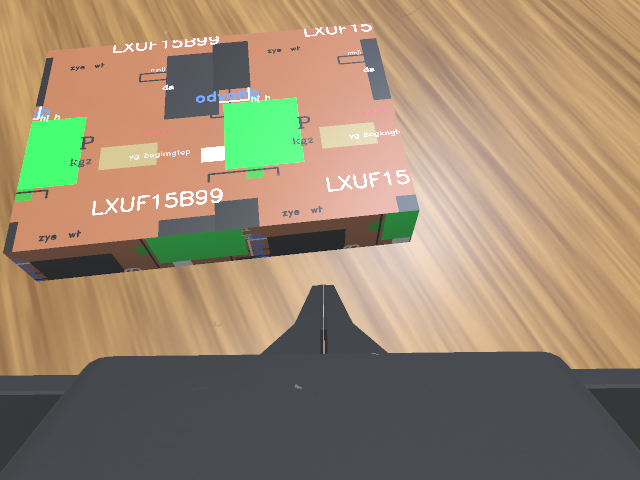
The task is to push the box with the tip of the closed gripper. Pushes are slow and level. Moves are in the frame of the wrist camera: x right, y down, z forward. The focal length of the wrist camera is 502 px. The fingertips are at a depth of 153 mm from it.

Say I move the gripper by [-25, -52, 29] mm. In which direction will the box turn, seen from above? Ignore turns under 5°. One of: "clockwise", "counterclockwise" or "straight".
counterclockwise

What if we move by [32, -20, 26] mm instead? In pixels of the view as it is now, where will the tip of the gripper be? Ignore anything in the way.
[411, 234]

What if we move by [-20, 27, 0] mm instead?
[256, 386]
